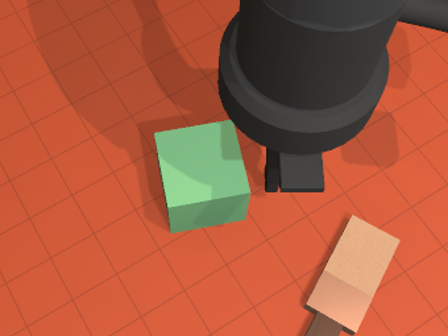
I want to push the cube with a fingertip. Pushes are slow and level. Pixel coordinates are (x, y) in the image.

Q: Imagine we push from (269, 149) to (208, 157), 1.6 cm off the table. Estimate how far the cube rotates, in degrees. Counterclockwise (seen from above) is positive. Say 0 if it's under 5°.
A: 17
